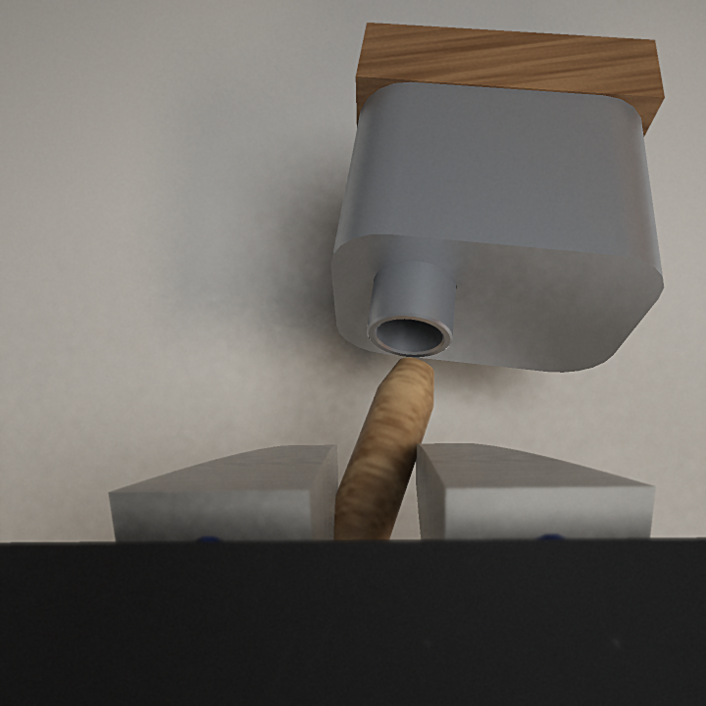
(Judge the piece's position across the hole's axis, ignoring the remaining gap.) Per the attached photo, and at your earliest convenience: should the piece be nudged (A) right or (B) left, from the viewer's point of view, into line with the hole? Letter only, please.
B
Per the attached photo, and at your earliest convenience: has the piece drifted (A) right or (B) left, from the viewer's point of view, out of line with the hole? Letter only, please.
A
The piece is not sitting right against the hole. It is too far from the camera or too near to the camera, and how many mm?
Too far from the camera, by 10.0 mm.
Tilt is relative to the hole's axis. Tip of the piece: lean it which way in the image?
Left
